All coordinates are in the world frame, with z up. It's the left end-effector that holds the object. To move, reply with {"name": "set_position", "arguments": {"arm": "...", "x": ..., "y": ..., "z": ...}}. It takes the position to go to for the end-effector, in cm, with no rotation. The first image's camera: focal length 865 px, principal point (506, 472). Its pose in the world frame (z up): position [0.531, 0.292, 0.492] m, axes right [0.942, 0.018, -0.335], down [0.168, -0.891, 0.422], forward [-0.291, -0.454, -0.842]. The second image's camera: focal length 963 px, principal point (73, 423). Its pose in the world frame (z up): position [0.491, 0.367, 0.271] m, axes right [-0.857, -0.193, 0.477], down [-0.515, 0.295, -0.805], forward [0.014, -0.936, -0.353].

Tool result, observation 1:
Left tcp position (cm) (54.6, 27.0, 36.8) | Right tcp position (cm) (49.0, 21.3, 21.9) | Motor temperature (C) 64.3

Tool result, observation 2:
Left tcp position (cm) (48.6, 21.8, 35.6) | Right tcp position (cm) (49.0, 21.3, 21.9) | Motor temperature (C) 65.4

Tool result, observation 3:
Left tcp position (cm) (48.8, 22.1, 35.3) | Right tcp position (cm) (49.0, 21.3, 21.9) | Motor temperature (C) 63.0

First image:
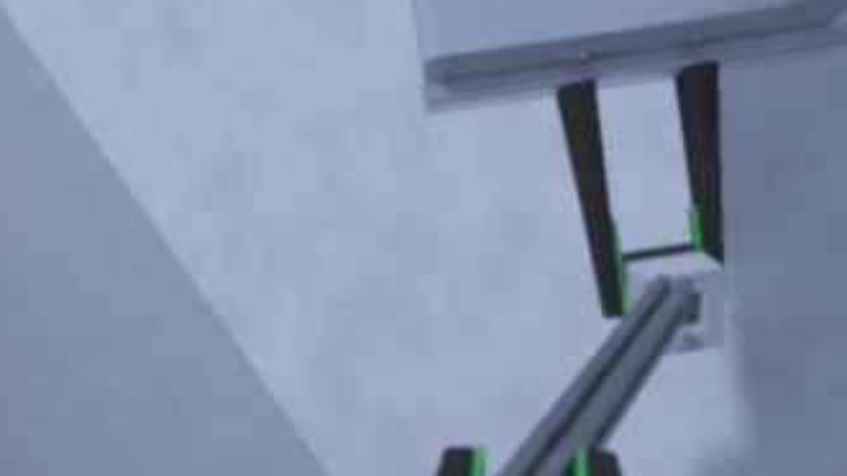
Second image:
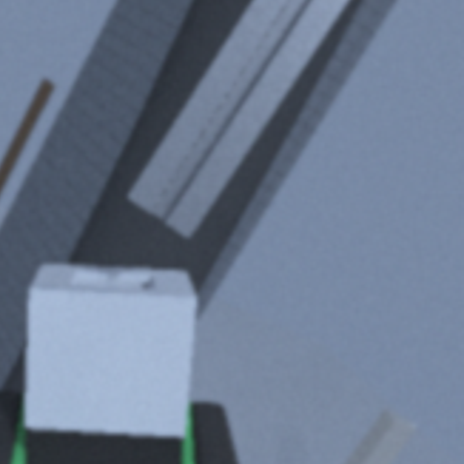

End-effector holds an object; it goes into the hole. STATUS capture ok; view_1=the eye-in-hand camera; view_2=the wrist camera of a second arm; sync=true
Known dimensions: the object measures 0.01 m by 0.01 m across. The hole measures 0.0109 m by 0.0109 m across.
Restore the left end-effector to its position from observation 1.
{"name": "set_position", "arguments": {"arm": "left", "x": 54.6, "y": 27.0, "z": 36.8}}
